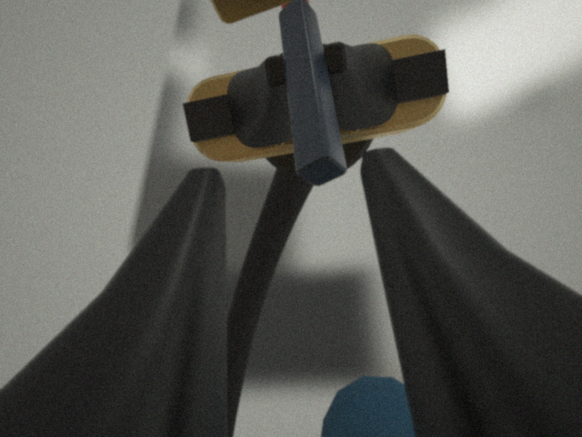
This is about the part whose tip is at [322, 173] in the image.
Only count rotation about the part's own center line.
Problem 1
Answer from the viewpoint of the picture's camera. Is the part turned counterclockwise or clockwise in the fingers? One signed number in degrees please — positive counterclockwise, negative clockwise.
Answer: 29
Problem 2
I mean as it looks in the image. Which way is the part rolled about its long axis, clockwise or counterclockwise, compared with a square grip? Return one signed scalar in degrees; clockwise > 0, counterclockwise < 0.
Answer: -29
